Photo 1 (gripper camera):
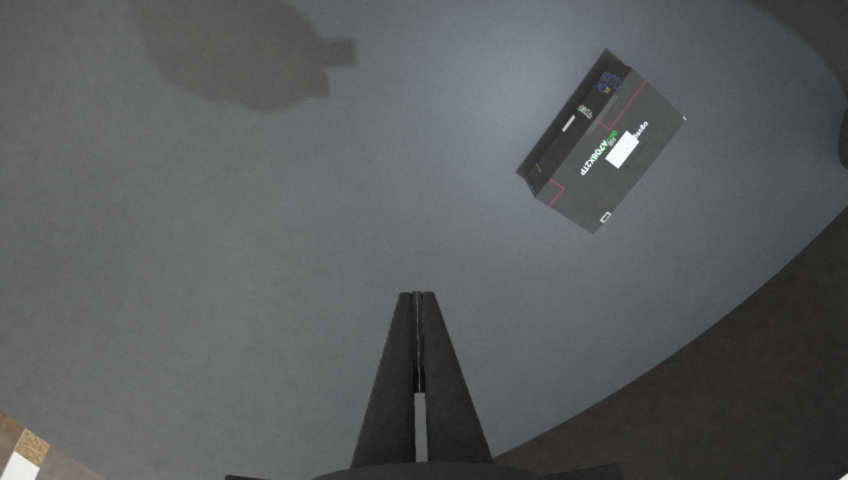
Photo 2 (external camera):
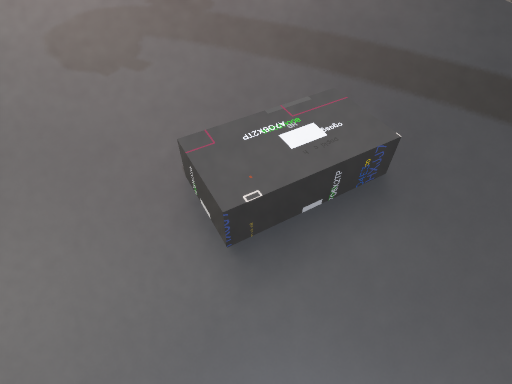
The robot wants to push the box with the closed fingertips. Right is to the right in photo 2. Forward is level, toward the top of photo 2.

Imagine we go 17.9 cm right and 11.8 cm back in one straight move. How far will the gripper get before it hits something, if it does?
All the way
